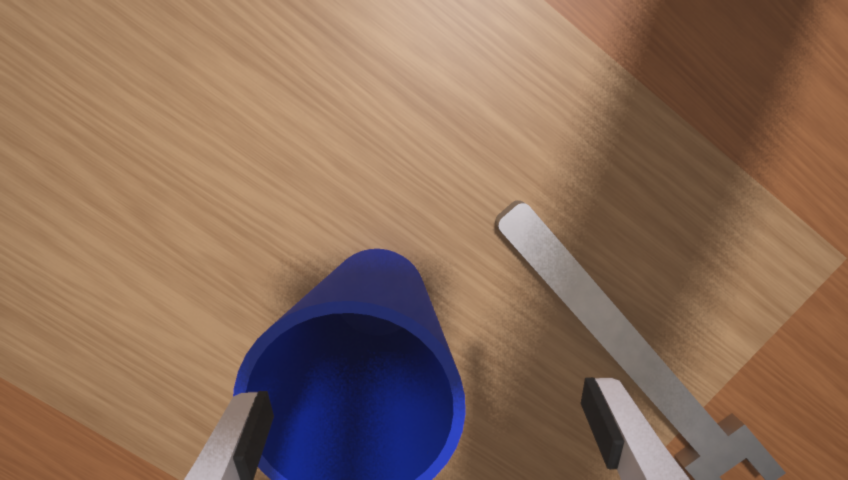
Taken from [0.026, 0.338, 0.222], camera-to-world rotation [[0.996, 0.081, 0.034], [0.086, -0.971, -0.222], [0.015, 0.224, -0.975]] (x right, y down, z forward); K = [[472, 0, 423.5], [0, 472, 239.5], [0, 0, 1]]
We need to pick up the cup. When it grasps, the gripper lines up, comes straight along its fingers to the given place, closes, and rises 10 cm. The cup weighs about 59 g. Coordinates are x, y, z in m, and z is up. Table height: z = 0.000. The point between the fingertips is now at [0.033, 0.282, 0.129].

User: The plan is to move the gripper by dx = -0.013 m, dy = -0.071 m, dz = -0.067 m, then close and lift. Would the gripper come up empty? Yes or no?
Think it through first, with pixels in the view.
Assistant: Open fingertips: [286, 466] and [461, 459]
Their height above the table: 0.062 m
Way in: clear.
Between the pads: nothing. They close 0.014 m to the side of it.
Answer: Yes
